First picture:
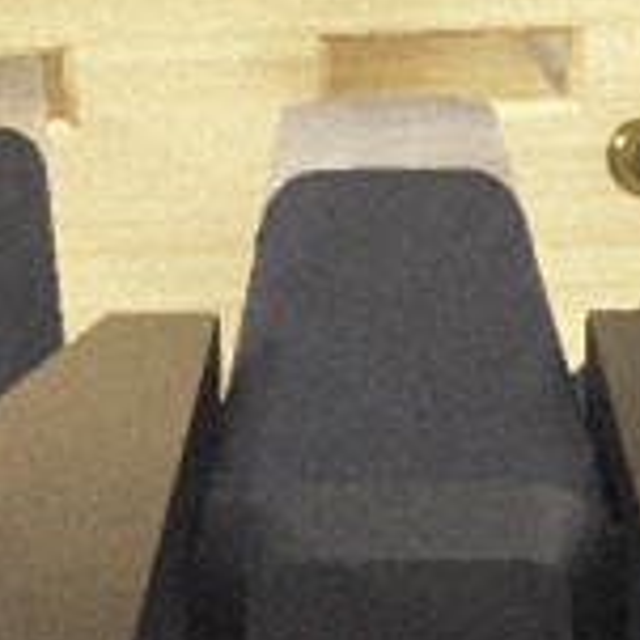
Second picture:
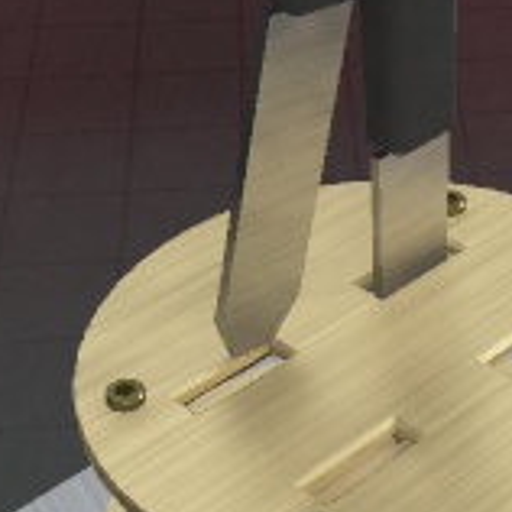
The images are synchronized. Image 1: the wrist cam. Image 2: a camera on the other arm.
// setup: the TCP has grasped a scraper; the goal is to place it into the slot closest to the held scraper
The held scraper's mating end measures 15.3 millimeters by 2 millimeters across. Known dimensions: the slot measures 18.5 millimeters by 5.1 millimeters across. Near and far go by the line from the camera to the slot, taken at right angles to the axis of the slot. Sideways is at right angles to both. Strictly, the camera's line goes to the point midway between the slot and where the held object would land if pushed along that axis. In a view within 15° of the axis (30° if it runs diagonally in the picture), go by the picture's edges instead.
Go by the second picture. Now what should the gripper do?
Swing the scraper's tail end 11 degrees left, pivoting on its tip. Shift the scraper 2.8 mm left and 4.5 mm closer to the camera. Then guide it straight in.
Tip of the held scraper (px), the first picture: (387, 102)
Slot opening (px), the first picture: (451, 74)
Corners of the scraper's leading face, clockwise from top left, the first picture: (336, 96), (437, 95), (437, 108), (337, 109)
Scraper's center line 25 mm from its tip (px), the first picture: (389, 152)
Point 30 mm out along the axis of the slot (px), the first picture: (523, 188)
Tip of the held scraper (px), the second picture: (250, 349)
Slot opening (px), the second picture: (233, 373)
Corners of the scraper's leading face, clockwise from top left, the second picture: (229, 356), (266, 339), (271, 342), (233, 359)
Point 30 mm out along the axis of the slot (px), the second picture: (219, 210)
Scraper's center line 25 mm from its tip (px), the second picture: (272, 217)
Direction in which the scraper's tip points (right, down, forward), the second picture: [-0.20, 0.80, 0.56]
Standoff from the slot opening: 0.7 mm
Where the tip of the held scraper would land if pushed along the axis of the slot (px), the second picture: (250, 352)
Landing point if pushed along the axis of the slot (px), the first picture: (385, 100)

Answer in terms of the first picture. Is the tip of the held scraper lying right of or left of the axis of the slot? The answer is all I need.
Left

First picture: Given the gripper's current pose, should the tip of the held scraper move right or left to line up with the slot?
Right
